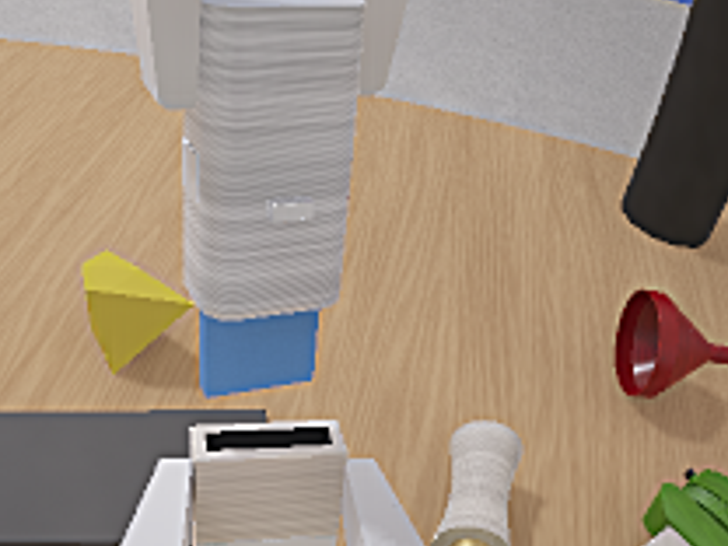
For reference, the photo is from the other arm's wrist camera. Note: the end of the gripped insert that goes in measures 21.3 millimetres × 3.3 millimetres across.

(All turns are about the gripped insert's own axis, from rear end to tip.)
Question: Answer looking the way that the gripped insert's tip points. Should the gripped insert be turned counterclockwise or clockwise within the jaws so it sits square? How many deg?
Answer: 0 deg
